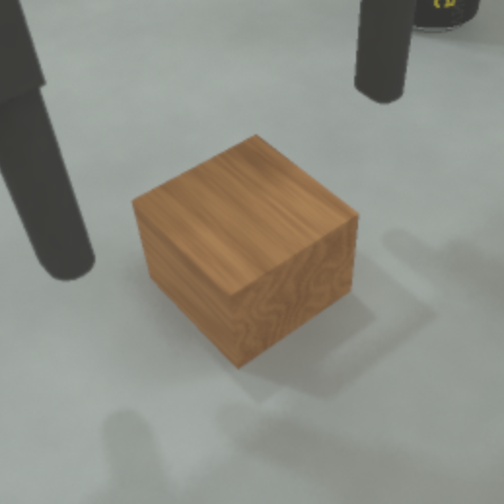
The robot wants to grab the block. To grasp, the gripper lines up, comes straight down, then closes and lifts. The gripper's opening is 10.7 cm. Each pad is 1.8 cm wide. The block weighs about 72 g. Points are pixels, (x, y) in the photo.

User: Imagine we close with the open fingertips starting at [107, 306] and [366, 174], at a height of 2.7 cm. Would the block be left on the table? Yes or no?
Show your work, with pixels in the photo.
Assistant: Way in: clear.
The fingers overlap it by 1.3 cm from their tips.
Width at the pads: 5.4 cm
Once gripped, the pads press on it about 5° from head-on.
Weight: about 72 g
Center of mass: [247, 248], 0.1 cm horizontally from the middle of where it's gripped
The pads can hold that.
Answer: No
